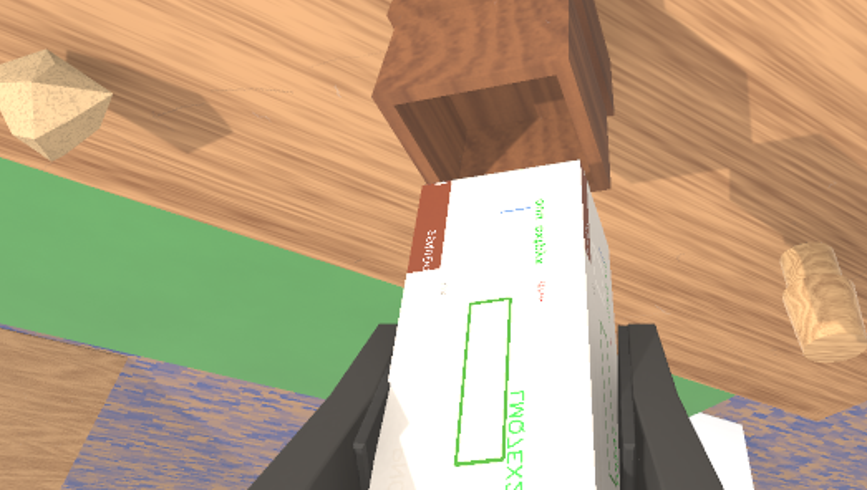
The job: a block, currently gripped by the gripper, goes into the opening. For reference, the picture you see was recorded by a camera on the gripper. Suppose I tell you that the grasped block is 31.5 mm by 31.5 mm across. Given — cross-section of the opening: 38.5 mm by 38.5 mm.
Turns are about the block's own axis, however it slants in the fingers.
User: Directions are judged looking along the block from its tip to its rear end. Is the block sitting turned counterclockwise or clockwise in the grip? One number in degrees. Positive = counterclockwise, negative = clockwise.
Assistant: -10
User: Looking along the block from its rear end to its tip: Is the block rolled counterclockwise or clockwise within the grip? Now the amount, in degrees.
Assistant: counterclockwise, 10°
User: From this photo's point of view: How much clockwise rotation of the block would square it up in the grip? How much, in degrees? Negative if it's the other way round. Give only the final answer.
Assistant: 10
